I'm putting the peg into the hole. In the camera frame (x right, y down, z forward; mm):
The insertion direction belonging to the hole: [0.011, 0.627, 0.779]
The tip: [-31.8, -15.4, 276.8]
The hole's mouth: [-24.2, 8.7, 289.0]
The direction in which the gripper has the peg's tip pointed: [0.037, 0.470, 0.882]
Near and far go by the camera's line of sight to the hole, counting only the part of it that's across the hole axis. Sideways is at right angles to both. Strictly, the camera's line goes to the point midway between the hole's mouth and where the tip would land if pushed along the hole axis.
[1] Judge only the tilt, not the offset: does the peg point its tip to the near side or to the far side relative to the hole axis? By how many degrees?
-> Far side, 10°
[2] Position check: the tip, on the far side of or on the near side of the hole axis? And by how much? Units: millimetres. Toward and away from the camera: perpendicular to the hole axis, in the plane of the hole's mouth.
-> Far side, 12.3 mm
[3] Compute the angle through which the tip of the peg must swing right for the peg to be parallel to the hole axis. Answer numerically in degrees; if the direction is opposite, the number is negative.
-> -3
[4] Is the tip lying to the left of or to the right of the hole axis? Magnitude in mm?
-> Left, 5.4 mm
